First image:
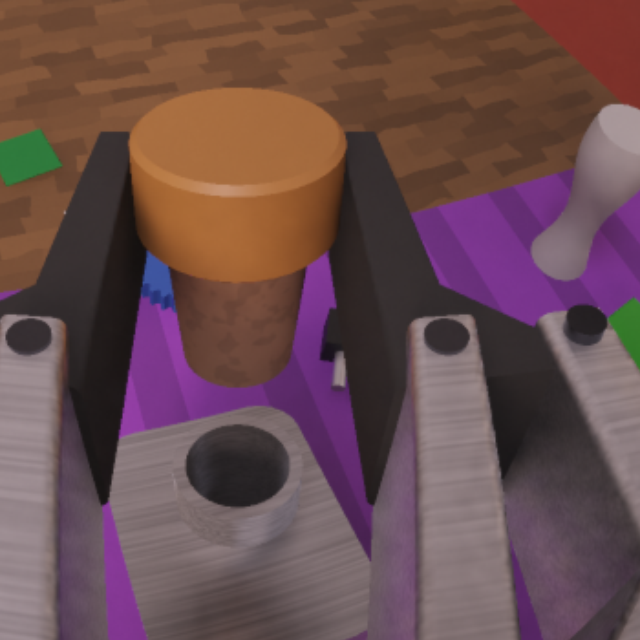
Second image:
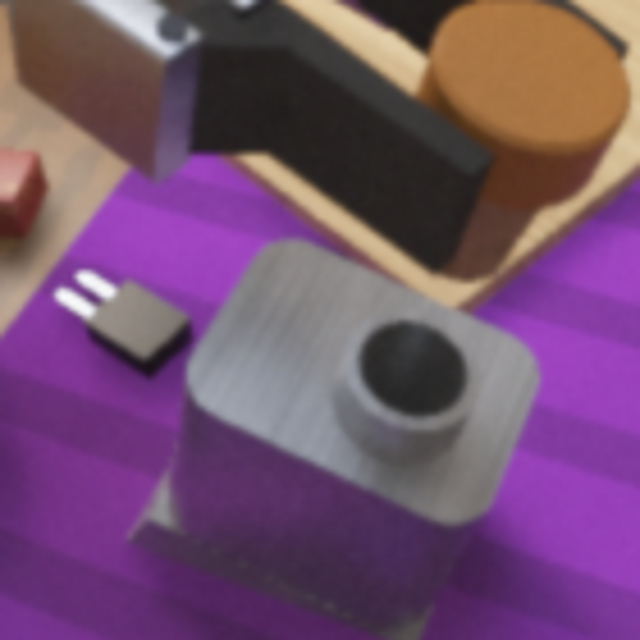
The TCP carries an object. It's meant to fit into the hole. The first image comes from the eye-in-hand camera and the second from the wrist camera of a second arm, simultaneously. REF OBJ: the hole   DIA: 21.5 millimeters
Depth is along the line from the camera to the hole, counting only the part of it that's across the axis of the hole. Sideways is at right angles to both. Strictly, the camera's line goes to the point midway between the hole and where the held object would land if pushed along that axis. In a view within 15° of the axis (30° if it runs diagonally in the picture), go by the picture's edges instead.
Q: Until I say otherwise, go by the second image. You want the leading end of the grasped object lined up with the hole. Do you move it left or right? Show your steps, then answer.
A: Tip at [456, 237], hole at [413, 367]
Gap along the axis ≈ 39.2 mm
Pushed straight in, it lands at [406, 362]
Its miss has a component of 8.4 px left
Scale that way ≈ 5.29 px/mm
Offset = 8.4 / 5.29 = 1.6 mm
=> Right

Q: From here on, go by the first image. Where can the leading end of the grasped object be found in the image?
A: [237, 348]

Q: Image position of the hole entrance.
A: [237, 464]

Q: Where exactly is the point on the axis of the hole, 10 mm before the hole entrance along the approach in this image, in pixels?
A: [237, 438]

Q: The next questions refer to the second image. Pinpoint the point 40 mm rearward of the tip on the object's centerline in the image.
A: [530, 77]

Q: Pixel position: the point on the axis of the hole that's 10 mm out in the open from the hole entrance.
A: [425, 339]

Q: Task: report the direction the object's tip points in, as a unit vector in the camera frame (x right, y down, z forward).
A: [-0.19, 0.59, 0.78]

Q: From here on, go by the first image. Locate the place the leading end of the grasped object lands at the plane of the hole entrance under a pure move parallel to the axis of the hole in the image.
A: [237, 471]

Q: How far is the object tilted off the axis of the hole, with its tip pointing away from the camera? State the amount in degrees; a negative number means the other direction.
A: -2
